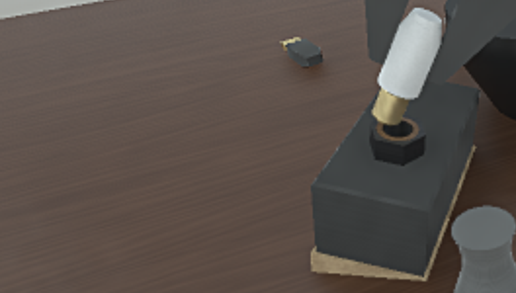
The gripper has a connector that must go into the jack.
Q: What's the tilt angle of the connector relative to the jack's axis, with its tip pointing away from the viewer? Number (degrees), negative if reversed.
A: -4

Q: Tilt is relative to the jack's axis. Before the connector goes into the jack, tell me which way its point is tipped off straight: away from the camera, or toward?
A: Toward

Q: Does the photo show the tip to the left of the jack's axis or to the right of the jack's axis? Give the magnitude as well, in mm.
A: Left, 4 mm

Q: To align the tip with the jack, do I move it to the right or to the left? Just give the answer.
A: Right

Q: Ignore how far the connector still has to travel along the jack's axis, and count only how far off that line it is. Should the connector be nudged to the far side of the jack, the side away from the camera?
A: No
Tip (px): [385, 119]
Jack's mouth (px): [397, 128]
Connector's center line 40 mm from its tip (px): [426, 19]
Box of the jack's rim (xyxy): [382, 119, 413, 137]
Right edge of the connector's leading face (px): [395, 122]
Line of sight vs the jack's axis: 55°
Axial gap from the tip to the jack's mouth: 1 mm
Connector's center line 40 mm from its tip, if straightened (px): [387, 14]
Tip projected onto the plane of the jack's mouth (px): [385, 122]
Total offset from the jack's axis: 6 mm
